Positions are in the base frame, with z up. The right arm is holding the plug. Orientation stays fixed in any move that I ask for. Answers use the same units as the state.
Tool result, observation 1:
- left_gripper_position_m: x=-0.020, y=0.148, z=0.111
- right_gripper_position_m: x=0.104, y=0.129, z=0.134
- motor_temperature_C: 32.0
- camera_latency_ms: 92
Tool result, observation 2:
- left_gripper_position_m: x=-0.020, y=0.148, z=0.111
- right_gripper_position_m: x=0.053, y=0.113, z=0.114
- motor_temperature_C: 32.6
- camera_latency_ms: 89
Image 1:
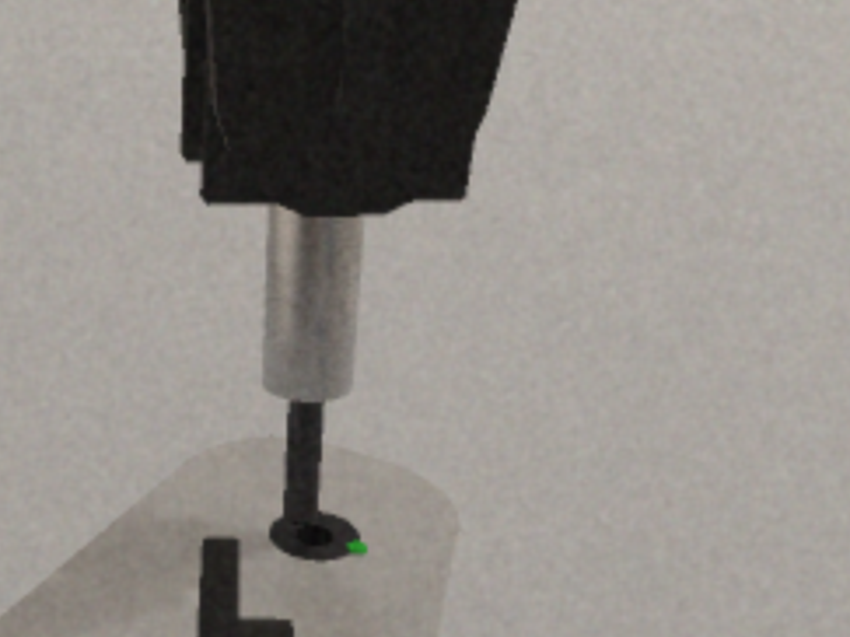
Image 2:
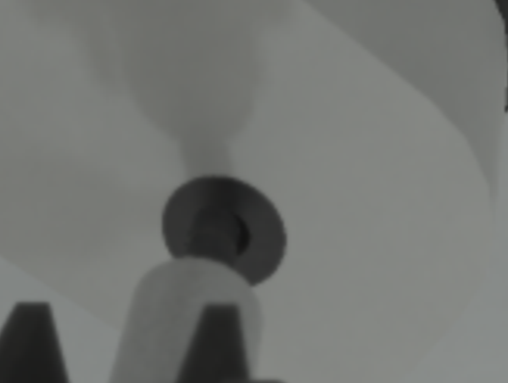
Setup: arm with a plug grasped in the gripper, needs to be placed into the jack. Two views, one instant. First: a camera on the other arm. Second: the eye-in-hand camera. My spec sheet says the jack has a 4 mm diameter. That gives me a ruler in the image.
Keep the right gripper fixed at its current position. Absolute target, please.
x=0.053, y=0.113, z=0.114
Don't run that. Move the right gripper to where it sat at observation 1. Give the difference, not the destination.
x=0.051, y=0.016, z=0.020
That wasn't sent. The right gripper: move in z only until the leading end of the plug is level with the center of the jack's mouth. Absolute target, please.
x=0.053, y=0.113, z=0.112
